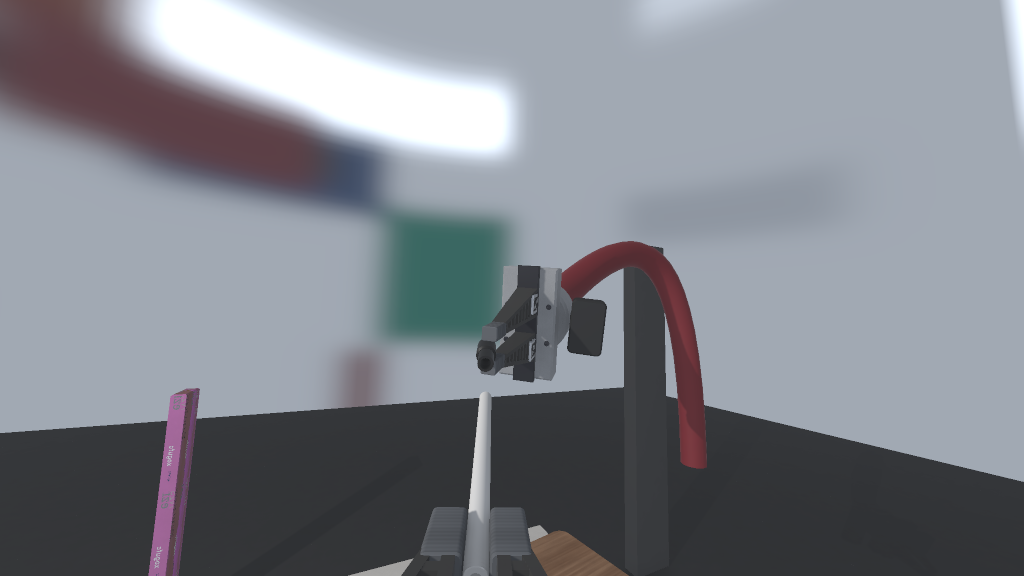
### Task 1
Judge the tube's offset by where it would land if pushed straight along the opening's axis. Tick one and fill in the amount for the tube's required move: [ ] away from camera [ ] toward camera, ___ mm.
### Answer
Toward camera, 14.0 mm

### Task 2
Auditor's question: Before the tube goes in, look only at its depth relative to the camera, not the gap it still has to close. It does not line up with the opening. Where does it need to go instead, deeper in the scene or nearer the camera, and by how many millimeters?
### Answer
Nearer the camera, 14.0 mm

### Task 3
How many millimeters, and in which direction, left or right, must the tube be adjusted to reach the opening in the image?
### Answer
1.2 mm, left
